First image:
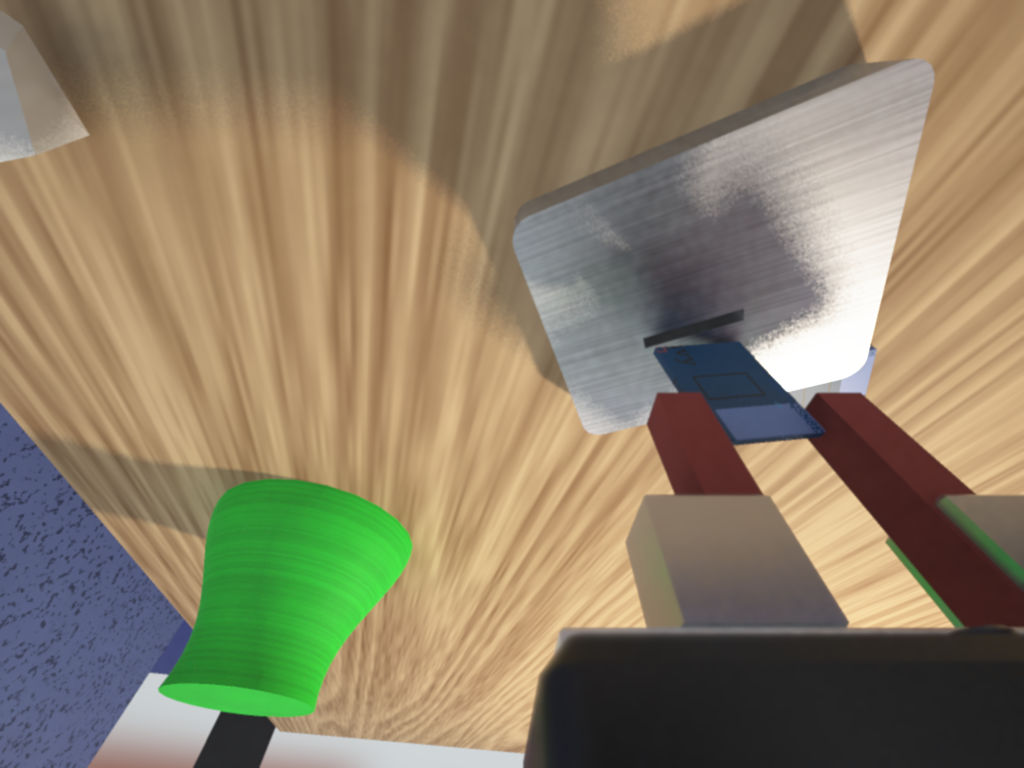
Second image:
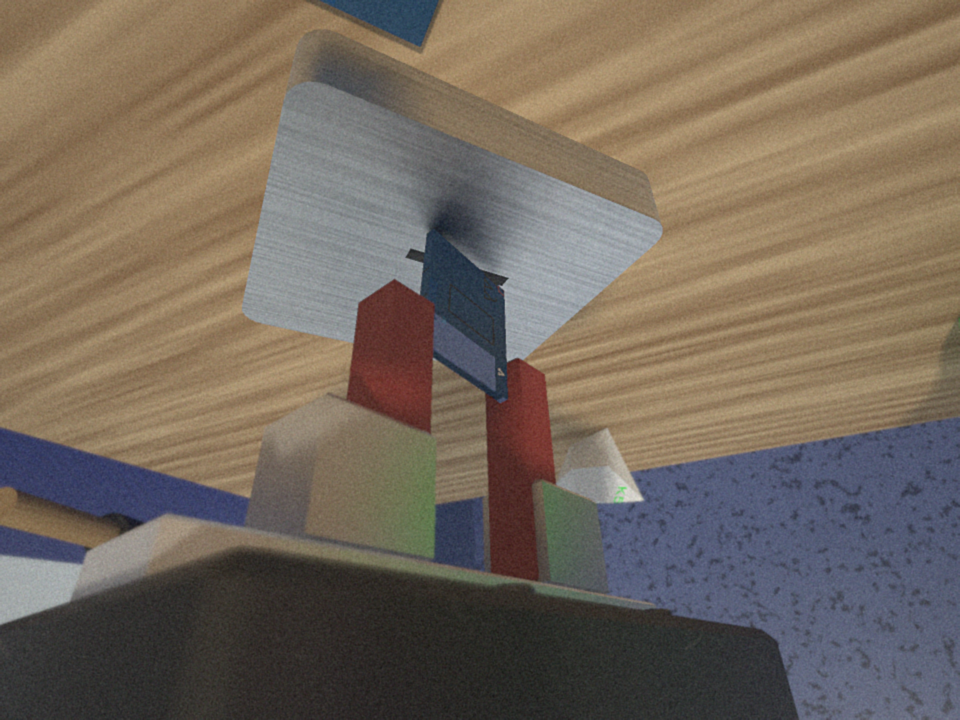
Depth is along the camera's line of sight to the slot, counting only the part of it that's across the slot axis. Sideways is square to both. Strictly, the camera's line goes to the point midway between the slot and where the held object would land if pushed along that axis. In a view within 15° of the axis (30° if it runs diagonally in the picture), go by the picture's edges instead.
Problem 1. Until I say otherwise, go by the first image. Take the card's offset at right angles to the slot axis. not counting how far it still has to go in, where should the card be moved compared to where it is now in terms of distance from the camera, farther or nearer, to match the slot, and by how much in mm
nearer, 4 mm
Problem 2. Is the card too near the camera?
No
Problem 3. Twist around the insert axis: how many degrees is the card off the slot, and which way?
22°, clockwise
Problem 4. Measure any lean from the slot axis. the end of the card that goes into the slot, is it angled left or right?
left
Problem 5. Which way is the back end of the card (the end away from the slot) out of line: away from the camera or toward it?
Away from the camera
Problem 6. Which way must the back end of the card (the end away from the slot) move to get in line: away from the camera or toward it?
Toward it
